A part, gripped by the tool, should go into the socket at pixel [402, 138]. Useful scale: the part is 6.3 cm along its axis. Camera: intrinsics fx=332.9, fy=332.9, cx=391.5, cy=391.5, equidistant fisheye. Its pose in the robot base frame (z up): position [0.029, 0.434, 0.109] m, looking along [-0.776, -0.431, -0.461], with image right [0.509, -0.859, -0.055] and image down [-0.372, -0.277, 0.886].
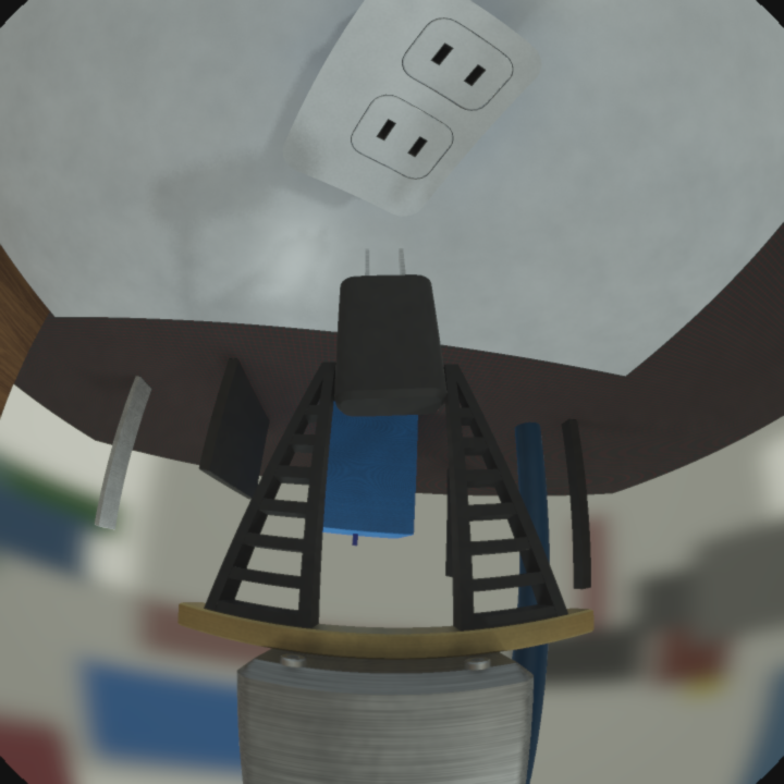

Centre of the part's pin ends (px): [384, 253]
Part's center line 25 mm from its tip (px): [386, 302]
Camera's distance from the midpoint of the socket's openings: 12.7 cm
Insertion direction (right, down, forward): [0.02, -0.86, 0.51]
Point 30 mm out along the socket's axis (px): [402, 165]
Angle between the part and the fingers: 7 deg
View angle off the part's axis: 41 deg
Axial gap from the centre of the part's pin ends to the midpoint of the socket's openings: 16 mm
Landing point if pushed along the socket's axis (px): [385, 233]
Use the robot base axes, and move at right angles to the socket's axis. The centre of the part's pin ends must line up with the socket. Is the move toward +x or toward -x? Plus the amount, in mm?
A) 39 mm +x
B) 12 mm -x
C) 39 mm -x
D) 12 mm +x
A
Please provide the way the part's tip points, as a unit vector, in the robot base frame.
[-0.01, 0.11, -0.99]
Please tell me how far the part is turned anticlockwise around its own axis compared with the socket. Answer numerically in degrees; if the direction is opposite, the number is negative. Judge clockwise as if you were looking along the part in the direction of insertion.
30
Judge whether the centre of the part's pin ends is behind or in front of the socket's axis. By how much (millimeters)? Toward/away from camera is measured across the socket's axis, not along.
42 mm behind
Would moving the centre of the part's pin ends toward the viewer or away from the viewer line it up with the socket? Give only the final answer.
Toward
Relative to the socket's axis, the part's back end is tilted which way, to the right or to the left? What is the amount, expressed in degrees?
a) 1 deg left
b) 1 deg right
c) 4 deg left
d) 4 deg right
d
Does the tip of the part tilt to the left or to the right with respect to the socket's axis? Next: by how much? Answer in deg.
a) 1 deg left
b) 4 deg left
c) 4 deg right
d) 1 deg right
b
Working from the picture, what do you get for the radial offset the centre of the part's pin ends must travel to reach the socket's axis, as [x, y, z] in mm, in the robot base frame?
[39.1, 16.2, -2.8]
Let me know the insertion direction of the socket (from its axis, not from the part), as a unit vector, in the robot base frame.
[-0.07, 0.00, -1.00]
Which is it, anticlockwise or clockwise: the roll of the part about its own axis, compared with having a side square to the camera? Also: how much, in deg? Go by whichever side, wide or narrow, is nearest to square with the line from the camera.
2 deg clockwise
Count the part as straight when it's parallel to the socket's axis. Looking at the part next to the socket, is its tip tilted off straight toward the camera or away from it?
Its tip is tilted off toward the camera.
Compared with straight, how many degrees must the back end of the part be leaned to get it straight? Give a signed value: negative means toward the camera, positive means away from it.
-6°
